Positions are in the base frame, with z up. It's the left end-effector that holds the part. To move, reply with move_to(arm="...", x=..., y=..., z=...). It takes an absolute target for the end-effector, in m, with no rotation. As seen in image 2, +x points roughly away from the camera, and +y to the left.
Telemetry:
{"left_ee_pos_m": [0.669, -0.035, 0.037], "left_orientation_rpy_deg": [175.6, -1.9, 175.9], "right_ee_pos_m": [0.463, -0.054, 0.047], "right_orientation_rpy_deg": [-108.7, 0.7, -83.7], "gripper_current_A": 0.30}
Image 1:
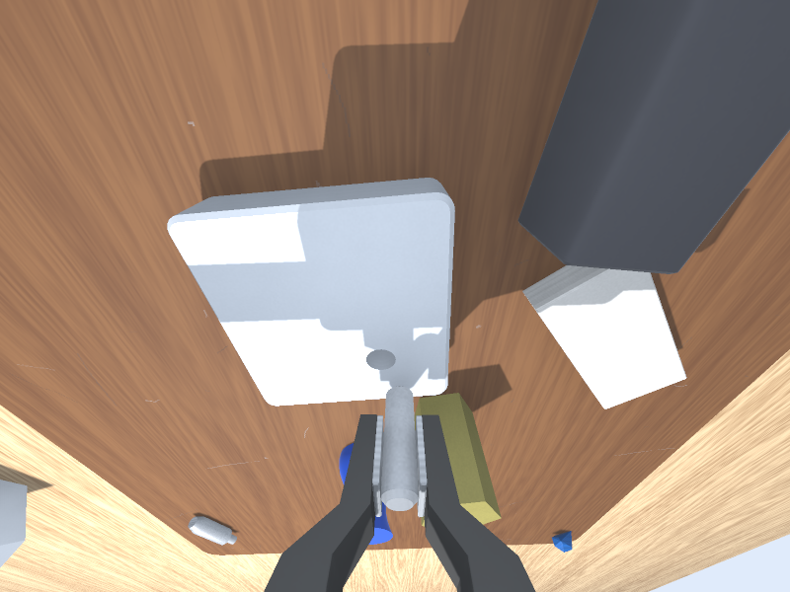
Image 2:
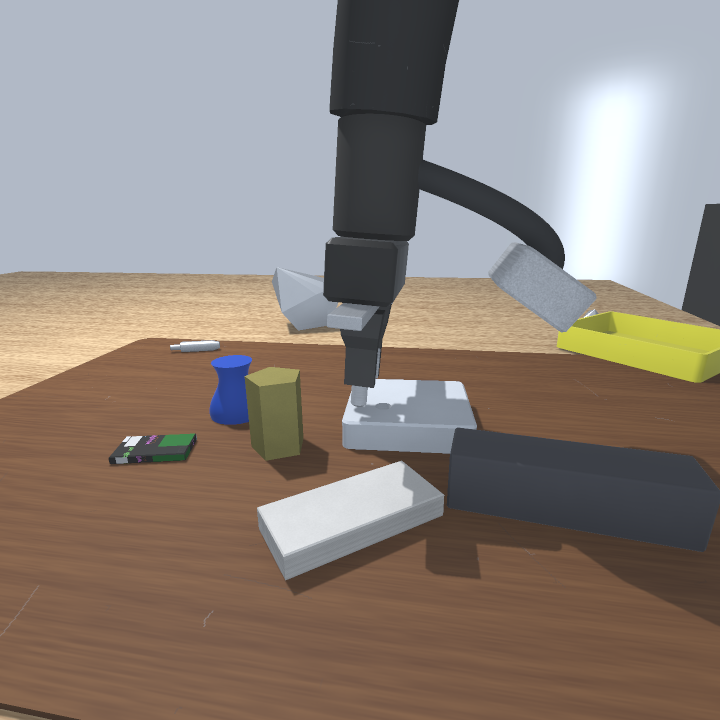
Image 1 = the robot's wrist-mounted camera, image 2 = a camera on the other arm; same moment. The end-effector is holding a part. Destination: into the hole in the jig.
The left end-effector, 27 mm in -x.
move_to(arm="left", x=0.642, y=-0.035, z=0.037)
